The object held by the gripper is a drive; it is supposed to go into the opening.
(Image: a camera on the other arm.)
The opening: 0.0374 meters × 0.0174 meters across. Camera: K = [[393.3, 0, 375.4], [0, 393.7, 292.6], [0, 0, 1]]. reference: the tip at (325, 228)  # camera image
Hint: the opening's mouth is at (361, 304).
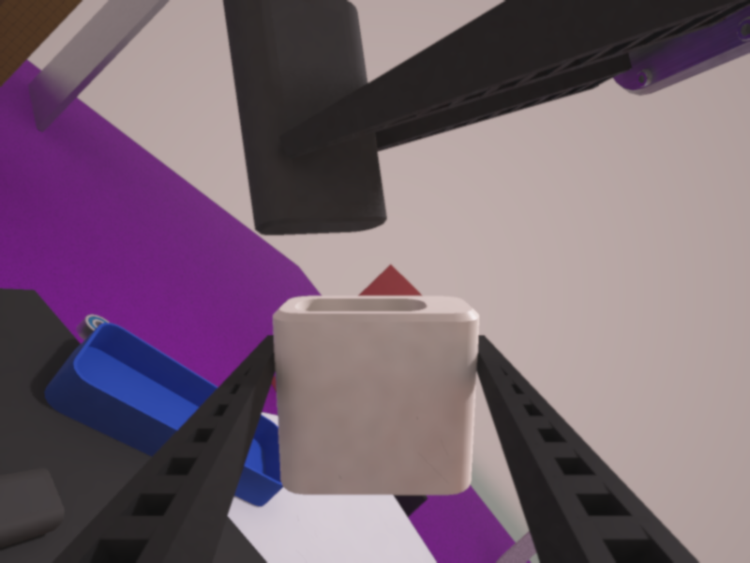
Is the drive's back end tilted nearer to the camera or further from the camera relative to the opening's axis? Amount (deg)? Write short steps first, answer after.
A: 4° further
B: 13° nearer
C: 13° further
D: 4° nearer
If it were straight, the drive would be seen about 88° from end-on
It's seen about 101° from end-on
Its back end leans 101 - 88 = 13° further from the camera, so its tip points nearer to the camera
Answer: C

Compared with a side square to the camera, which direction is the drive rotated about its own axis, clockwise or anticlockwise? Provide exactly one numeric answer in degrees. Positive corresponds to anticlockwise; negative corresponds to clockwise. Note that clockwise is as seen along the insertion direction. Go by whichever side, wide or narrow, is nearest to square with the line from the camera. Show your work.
Across its tip, its midline runs from (262, 230) to (378, 226)
Square to the camera, that would run from (260, 236) to (387, 220)
So it's rolled about 25° anticlockwise
Answer: 25

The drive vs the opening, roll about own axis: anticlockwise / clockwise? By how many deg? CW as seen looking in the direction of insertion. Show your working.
Across its tip, its midline runs from (262, 230) to (378, 226)
Matched to the opening, that would run from (262, 237) to (387, 219)
So it's rolled about 32° anticlockwise
Answer: anticlockwise, 32°

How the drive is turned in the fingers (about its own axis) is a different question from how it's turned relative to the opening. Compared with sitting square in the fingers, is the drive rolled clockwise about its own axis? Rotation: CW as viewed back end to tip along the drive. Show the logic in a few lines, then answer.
Across its tip, its midline runs from (262, 230) to (378, 226)
Square in the fingers, that would run from (261, 237) to (387, 219)
So it's rolled about 29° anticlockwise
Answer: no

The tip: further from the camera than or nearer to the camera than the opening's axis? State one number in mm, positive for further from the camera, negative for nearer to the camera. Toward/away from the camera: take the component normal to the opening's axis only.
-1.4

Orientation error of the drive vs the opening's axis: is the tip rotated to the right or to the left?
right

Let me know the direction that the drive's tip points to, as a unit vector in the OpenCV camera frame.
[0.14, 0.99, -0.01]

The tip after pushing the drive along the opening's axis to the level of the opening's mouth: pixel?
(326, 306)

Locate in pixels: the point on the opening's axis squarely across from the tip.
(360, 228)

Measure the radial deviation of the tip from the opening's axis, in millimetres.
9.9 mm

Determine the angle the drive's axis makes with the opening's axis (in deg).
14°
